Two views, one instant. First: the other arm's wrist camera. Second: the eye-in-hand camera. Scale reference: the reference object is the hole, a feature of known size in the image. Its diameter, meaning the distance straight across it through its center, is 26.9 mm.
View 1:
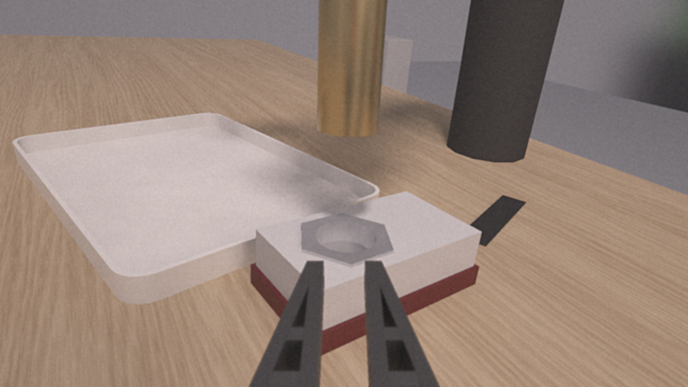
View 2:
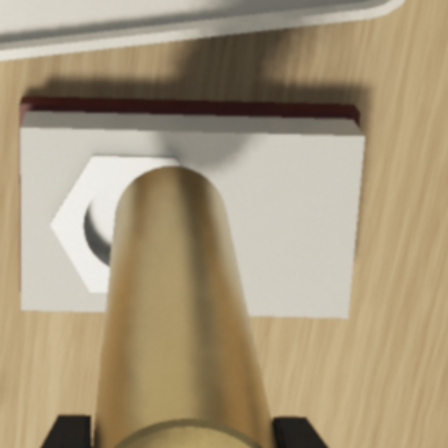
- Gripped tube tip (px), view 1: (347, 128)
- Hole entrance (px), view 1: (345, 235)
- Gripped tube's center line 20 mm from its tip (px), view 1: (349, 80)
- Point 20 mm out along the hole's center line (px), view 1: (349, 194)
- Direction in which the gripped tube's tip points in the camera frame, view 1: [-0.04, 0.91, 0.40]
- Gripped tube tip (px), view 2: (170, 220)
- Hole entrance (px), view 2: (132, 226)
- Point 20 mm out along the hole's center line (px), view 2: (132, 251)
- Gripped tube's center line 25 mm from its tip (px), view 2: (172, 253)
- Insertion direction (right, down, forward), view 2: [0.00, -0.34, 0.94]
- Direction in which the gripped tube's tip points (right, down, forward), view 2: [0.02, -0.31, 0.95]
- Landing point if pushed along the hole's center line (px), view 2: (165, 170)
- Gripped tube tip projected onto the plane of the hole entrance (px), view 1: (340, 216)
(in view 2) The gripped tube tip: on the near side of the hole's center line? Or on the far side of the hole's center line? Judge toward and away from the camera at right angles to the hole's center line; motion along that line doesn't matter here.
Near side
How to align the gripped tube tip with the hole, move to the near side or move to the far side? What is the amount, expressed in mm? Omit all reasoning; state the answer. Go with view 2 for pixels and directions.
Far side, 15 mm
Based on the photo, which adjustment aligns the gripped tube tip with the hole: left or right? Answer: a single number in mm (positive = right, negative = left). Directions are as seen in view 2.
-10
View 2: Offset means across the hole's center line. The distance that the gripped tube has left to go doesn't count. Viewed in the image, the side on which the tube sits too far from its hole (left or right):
Right
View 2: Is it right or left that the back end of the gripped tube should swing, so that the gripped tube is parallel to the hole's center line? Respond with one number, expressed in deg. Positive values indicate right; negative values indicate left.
1
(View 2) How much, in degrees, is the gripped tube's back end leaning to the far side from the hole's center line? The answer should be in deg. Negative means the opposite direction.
-2
